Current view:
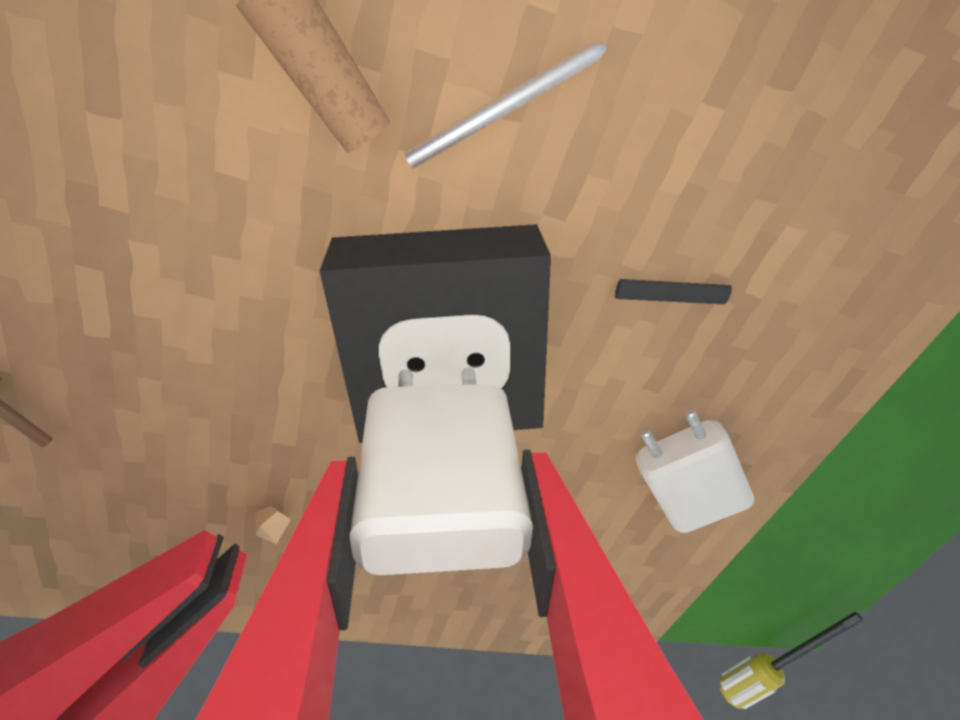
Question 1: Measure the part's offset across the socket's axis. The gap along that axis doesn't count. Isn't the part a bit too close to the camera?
Yes

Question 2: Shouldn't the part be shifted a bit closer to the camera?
No

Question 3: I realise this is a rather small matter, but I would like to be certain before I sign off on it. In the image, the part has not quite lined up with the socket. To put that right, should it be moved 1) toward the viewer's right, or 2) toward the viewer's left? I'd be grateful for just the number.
1

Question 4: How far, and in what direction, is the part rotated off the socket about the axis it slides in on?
3 degrees clockwise
